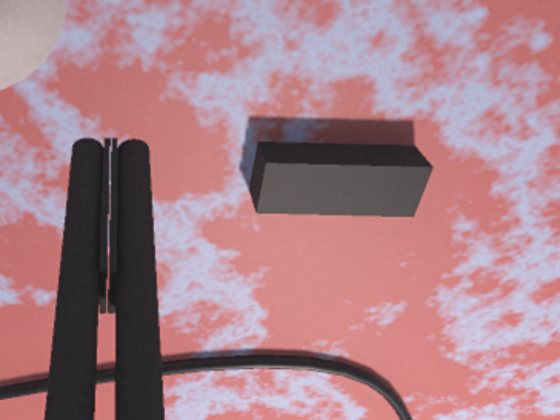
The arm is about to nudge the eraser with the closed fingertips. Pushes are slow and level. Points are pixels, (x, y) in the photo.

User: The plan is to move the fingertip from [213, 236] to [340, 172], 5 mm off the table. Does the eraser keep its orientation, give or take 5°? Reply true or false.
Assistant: false
